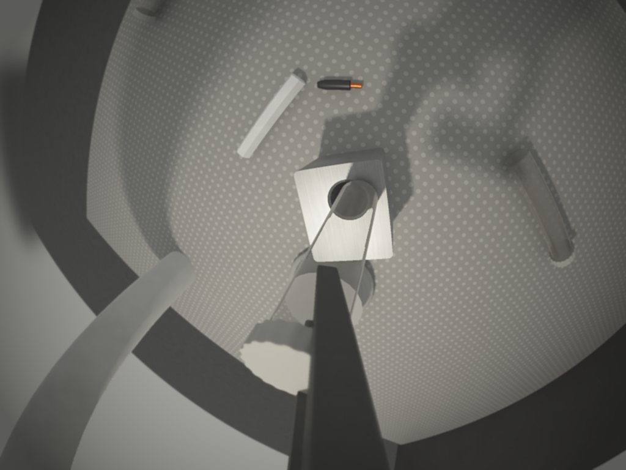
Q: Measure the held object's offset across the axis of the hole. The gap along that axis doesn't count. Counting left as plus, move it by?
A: 6.3 mm
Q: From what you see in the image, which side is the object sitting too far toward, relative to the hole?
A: The right
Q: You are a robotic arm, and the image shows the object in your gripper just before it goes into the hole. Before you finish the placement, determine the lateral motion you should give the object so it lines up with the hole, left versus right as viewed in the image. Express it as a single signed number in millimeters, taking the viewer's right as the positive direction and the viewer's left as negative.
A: -6.3 mm
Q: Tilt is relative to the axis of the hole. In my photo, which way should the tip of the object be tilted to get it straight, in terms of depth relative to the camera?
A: Away from the camera
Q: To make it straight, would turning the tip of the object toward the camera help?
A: No
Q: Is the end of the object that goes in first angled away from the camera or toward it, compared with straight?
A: toward
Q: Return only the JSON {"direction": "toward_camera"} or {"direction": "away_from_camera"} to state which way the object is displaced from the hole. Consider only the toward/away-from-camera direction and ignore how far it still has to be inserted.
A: {"direction": "toward_camera"}
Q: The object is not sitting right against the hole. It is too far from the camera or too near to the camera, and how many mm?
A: Too near to the camera, by 6.7 mm.
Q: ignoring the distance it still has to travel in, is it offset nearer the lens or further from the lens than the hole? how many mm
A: nearer the lens, 6.7 mm
